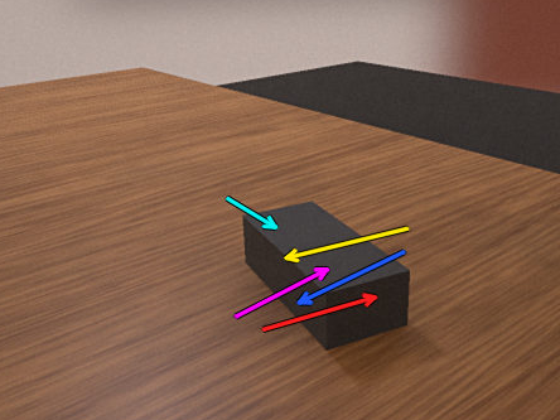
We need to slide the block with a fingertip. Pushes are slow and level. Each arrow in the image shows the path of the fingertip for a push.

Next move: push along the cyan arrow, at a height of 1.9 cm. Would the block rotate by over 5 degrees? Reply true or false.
false

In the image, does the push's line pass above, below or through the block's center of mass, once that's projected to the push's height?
Through it

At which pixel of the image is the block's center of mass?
(318, 265)

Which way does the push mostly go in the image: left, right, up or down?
right
